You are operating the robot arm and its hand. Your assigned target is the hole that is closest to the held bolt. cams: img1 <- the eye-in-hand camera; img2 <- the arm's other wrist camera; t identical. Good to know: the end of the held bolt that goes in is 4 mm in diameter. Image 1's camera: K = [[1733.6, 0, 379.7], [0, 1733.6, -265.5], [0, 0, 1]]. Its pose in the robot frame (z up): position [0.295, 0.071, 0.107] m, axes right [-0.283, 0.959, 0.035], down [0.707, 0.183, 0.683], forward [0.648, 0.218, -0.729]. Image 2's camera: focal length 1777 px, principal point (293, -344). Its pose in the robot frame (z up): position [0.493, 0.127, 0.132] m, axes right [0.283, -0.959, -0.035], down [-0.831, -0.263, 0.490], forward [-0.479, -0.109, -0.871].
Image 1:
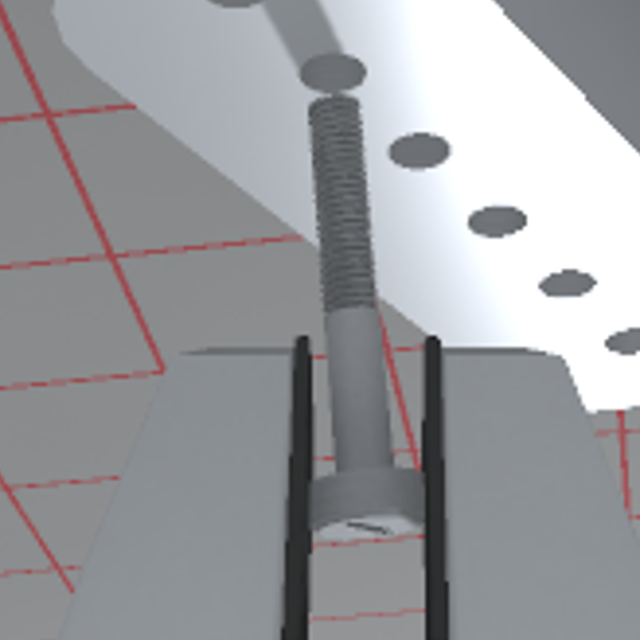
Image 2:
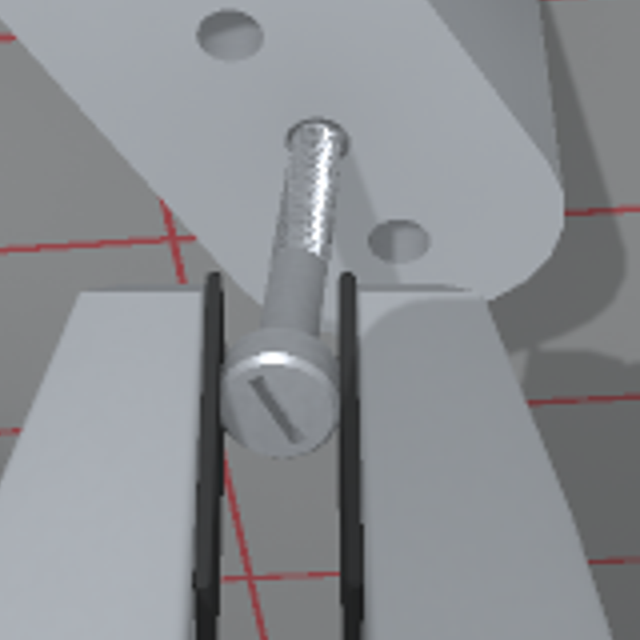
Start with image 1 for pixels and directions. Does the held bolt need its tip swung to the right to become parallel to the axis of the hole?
yes
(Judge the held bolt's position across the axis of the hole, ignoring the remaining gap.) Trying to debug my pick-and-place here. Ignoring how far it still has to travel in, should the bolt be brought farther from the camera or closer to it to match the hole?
Closer
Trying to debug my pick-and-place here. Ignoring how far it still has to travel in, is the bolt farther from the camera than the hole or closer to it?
Farther
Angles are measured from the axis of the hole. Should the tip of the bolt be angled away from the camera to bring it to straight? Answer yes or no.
yes
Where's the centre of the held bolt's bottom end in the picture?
(333, 104)
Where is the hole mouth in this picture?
(332, 73)
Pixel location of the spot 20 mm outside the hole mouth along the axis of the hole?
(337, 326)
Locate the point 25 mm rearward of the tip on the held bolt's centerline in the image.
(364, 463)
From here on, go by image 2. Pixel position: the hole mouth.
(317, 142)
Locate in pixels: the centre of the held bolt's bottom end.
(317, 144)
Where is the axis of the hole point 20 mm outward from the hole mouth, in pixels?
(310, 359)
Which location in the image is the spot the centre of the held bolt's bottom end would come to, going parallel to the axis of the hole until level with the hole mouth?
(317, 128)
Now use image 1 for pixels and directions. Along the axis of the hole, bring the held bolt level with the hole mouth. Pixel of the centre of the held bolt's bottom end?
(333, 85)
